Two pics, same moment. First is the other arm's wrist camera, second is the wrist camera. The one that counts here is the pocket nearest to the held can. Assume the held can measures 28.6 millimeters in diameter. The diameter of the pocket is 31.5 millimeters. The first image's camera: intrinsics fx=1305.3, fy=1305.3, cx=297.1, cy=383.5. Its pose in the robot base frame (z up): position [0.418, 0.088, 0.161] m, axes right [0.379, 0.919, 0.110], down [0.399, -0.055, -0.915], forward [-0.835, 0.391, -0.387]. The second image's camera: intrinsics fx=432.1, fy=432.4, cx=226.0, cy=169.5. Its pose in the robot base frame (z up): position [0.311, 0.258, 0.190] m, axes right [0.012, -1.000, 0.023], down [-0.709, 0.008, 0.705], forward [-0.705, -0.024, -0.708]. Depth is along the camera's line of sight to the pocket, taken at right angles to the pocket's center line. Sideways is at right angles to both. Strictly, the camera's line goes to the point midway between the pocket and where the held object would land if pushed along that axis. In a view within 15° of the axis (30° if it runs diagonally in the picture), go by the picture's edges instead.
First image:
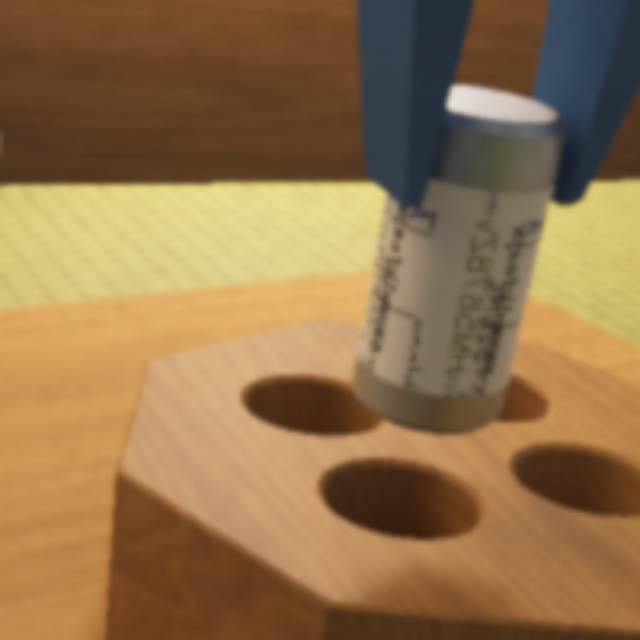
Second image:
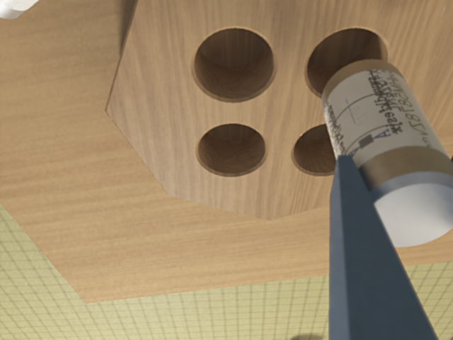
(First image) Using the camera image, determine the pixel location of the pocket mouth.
(402, 496)
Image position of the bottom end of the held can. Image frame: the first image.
(424, 405)
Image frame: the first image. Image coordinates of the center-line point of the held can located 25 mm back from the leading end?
(449, 281)
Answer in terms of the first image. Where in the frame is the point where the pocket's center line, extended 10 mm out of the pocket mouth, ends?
(409, 451)
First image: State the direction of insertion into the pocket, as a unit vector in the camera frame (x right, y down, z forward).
[-0.11, 0.92, 0.39]
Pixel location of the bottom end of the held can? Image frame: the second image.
(361, 93)
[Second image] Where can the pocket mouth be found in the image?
(347, 67)
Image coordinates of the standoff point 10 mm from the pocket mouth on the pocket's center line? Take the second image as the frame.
(353, 81)
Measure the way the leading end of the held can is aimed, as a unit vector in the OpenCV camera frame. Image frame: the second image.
[0.00, -0.68, 0.73]
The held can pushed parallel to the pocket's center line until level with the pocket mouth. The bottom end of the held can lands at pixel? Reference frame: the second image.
(348, 61)
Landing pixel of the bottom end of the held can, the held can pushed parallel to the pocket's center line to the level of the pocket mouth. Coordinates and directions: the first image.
(408, 501)
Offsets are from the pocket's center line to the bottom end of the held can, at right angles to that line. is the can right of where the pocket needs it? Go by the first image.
yes
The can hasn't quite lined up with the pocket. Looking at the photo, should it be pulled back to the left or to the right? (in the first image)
It should be pulled back to the left.
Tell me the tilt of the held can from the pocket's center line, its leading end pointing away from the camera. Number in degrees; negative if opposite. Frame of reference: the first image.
+1
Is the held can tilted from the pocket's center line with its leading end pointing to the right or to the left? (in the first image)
Left
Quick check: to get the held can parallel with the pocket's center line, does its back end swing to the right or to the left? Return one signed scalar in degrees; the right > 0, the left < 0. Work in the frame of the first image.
-2
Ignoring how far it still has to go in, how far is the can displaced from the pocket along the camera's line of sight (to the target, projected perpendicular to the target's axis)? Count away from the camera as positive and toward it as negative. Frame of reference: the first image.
-2 mm
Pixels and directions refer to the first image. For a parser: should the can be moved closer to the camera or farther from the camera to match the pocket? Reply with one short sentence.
It should be moved farther from the camera.
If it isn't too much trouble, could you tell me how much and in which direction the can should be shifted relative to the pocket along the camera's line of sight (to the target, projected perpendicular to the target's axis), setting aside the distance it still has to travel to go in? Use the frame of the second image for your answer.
2 mm away from the camera
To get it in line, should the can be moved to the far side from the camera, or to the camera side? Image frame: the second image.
To the far side from the camera, 2 mm.
